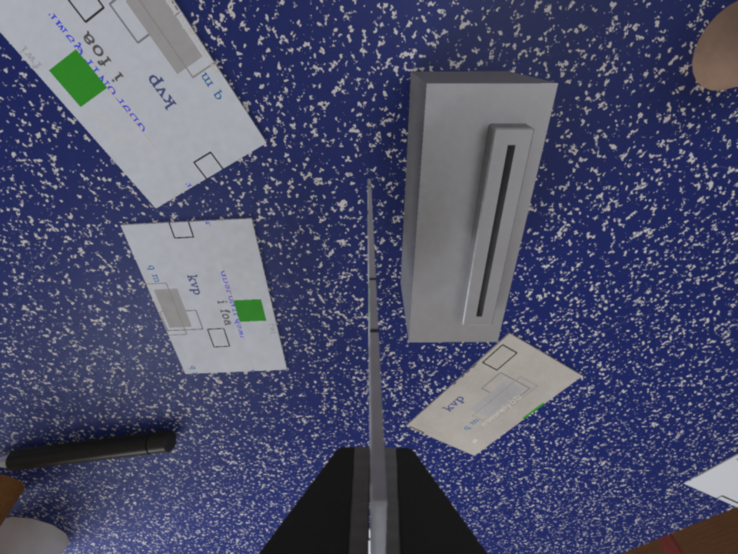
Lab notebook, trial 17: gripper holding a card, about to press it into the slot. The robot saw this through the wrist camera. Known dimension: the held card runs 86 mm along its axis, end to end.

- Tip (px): (369, 270)
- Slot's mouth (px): (493, 242)
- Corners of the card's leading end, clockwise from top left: (367, 184), (370, 184), (371, 340), (368, 340)
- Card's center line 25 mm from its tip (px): (370, 318)
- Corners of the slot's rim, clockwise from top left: (507, 146), (515, 146), (482, 315), (476, 315)
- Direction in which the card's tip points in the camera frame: [-0.01, -0.46, 0.89]
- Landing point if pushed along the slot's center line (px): (369, 265)
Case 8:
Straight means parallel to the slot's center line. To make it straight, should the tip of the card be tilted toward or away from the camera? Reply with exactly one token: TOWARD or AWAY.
TOWARD
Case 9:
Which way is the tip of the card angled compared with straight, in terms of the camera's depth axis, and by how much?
Away from the camera, 4°
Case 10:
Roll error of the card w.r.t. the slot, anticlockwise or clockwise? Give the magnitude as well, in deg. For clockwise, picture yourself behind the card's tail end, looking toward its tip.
0°
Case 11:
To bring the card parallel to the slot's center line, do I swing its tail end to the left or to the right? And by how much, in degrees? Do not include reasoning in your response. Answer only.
2° left
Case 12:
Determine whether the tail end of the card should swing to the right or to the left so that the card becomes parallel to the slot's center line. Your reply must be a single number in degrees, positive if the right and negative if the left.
-2
